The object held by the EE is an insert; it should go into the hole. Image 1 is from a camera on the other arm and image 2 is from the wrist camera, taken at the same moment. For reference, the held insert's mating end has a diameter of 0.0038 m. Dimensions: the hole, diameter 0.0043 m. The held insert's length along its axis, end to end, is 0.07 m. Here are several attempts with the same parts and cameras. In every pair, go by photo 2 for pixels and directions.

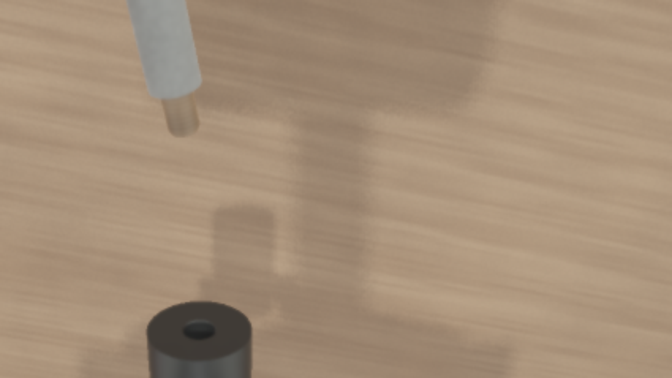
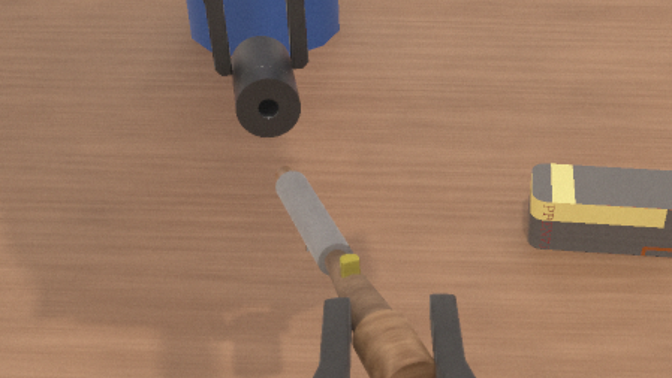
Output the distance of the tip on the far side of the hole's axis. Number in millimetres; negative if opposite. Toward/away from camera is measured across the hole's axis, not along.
0.6
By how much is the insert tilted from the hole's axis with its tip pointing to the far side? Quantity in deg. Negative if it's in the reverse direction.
3
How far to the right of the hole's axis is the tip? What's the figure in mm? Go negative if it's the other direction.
1.0
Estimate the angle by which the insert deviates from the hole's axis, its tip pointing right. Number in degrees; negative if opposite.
-10

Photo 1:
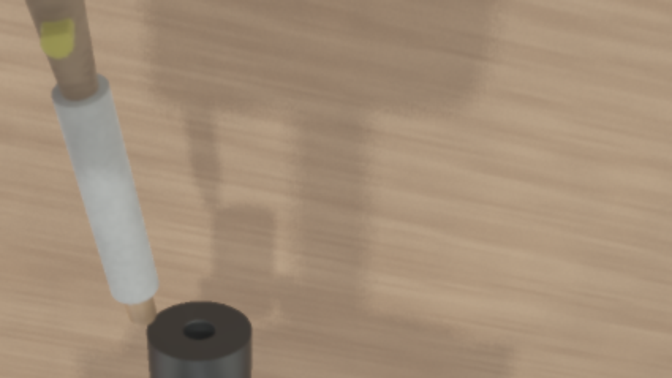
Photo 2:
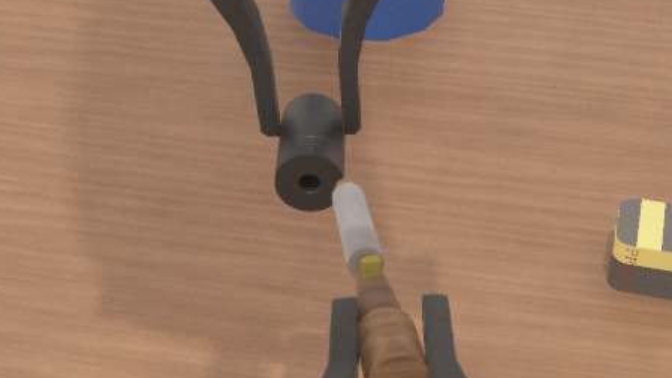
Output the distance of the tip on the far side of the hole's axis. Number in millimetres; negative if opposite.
-2.0
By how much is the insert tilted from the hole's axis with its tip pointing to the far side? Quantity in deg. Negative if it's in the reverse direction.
13
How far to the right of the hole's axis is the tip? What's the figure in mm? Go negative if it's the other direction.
7.0
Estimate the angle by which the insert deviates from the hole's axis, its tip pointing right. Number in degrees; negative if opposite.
-6

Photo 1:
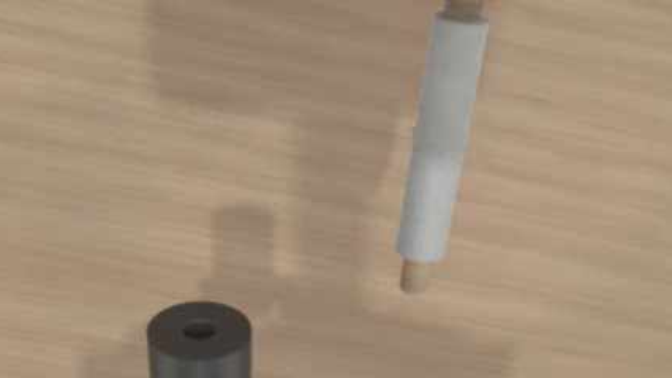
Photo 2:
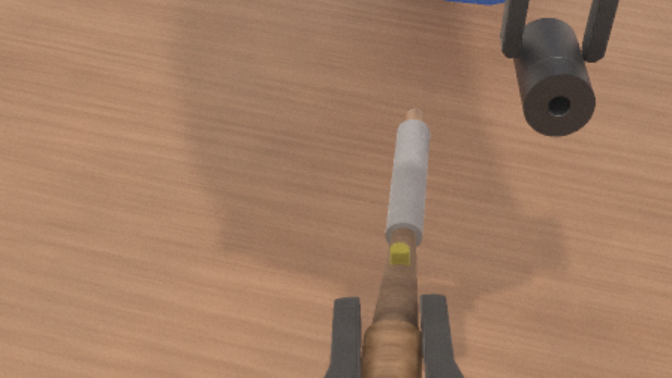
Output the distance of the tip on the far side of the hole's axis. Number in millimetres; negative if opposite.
-5.7
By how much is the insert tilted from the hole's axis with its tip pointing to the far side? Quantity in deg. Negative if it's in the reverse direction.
-3
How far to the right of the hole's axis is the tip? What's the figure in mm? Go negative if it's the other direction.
-27.3
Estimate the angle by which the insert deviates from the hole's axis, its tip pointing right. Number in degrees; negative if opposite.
5

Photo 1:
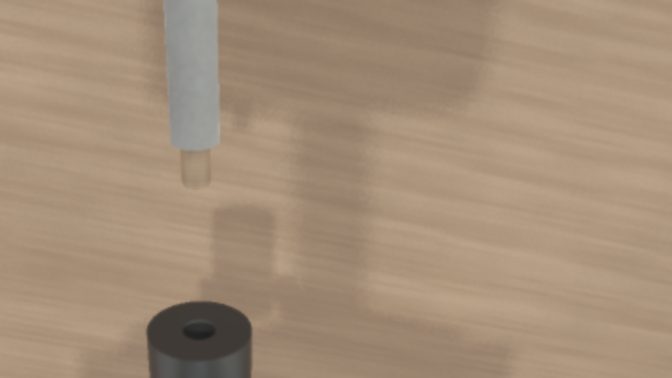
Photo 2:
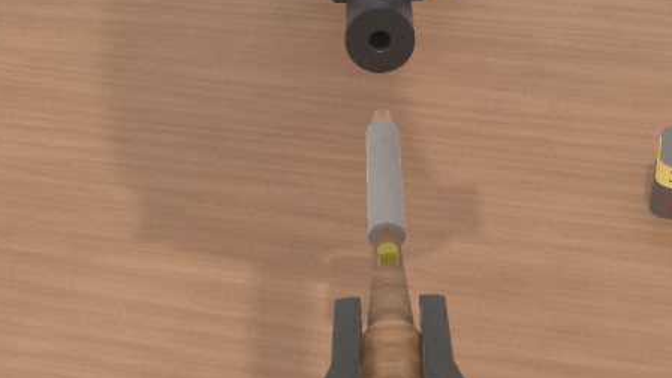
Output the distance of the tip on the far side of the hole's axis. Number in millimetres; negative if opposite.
6.8
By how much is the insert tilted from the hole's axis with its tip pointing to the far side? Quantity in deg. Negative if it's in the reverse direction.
-5
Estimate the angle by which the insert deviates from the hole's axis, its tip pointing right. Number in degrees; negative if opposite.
0
